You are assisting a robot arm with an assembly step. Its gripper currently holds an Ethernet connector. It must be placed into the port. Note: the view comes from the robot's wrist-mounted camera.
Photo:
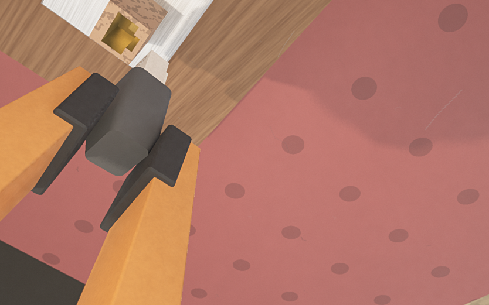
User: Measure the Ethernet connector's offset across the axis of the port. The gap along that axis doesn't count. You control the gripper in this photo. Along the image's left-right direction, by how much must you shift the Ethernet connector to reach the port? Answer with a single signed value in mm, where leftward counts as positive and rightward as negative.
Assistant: +10 mm
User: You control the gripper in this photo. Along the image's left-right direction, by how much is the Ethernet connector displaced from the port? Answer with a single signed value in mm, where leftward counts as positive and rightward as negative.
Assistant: -10 mm
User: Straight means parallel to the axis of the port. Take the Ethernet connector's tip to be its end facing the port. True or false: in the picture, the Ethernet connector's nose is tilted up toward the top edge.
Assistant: True
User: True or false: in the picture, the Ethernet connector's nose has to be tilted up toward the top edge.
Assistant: False
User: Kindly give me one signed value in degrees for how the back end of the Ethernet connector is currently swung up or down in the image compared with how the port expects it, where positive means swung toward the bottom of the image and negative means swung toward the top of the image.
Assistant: +8°
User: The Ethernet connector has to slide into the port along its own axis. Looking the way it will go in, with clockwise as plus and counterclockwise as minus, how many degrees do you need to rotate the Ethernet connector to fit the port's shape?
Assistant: -8°
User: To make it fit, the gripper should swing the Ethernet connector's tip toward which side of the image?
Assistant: Right
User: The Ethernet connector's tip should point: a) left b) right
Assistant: b
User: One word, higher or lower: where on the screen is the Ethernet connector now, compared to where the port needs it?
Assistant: lower
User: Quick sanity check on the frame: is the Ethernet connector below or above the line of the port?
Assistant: Below
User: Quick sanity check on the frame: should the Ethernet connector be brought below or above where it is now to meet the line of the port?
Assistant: Above
